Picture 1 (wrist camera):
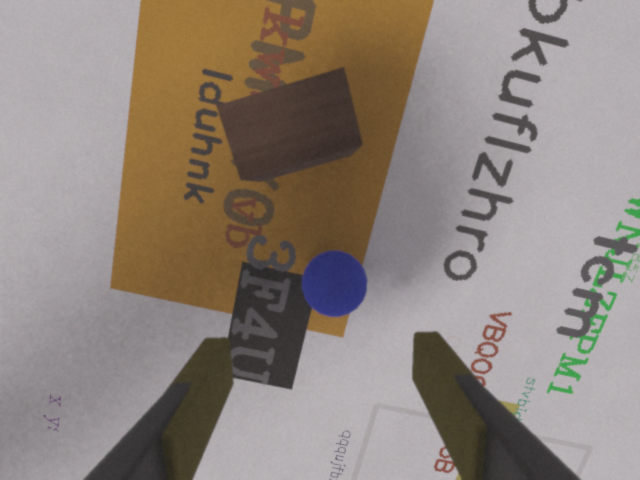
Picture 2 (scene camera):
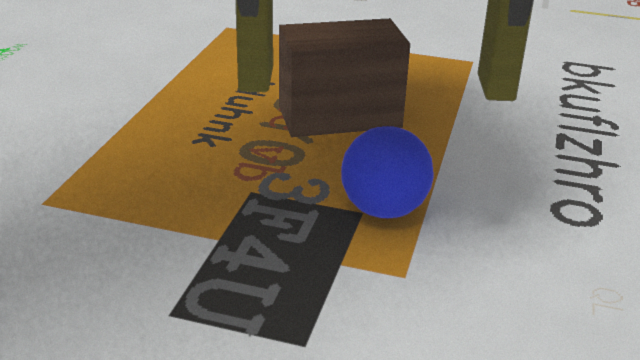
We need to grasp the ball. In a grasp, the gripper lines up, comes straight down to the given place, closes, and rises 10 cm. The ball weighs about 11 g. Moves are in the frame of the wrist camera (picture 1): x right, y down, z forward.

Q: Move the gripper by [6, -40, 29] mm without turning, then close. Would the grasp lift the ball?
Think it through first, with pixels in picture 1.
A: Open fingertips: [265, 248] and [405, 244]
Their height above the table: 21 mm
Way in: clear.
The fingers overlap it by 6 mm from their tips.
They meet a corner or a slope.
That's too steep for friction to hold.
Answer: No

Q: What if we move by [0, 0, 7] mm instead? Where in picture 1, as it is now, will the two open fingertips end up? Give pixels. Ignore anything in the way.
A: [238, 353] and [406, 348]

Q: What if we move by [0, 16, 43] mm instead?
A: [258, 357] and [385, 354]

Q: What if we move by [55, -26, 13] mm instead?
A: [376, 283] and [536, 278]

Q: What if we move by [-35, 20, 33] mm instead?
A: [179, 374] and [315, 370]

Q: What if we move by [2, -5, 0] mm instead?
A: [237, 346] and [417, 341]

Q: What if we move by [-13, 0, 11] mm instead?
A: [209, 349] and [371, 345]

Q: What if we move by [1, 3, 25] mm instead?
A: [252, 345] and [397, 340]
